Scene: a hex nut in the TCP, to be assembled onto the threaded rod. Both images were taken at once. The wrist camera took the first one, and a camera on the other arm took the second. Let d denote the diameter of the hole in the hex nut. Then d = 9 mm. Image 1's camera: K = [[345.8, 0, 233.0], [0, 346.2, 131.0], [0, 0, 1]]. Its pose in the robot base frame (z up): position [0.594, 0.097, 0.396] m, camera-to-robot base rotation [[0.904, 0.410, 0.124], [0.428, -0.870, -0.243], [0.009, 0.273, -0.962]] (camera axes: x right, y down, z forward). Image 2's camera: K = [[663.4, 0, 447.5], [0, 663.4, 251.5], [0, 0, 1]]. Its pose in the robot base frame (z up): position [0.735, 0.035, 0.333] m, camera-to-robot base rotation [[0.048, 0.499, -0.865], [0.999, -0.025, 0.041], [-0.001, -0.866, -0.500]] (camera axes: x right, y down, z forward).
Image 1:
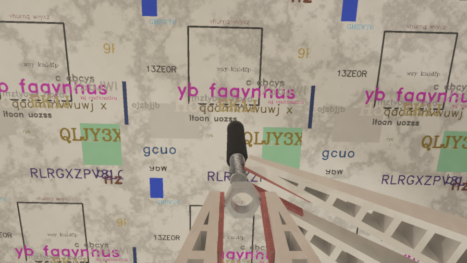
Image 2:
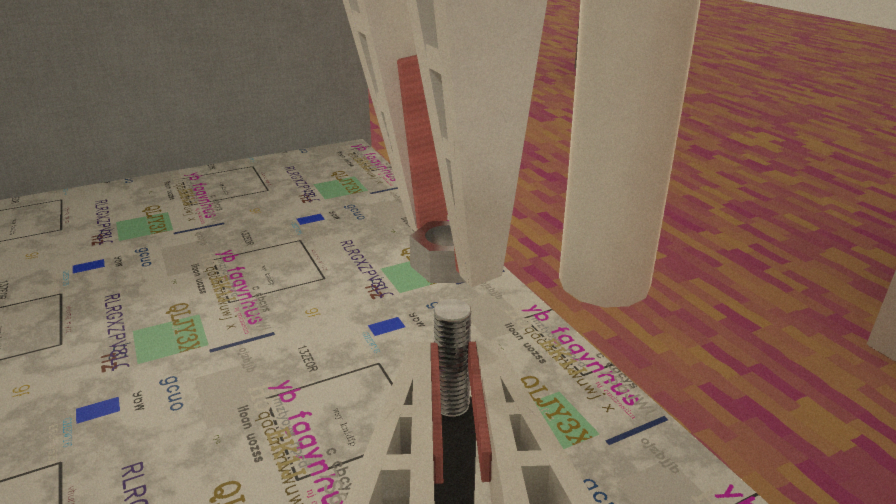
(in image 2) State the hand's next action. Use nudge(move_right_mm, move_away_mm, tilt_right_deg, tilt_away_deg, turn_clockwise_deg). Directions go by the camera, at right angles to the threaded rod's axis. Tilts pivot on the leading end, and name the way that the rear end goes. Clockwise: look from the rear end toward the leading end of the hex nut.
nudge(0.8, 2.0, 0, -3, 0)
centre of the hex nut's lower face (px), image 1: (242,195)
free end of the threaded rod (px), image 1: (238,181)
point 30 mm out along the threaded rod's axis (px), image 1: (240,215)
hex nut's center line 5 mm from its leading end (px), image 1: (242,201)
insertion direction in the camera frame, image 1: [-0.01, -0.27, 0.96]
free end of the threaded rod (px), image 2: (452,308)
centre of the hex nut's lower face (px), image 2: (448,267)
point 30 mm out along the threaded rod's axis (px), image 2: (453,172)
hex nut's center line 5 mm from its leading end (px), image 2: (448,243)
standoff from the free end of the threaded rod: 11 mm
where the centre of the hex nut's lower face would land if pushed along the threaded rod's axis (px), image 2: (448,314)
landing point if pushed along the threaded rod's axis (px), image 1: (241,184)
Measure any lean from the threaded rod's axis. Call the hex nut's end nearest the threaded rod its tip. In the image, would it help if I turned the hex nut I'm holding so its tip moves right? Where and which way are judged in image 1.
No
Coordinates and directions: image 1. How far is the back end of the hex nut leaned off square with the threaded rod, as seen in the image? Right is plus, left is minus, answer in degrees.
-2°
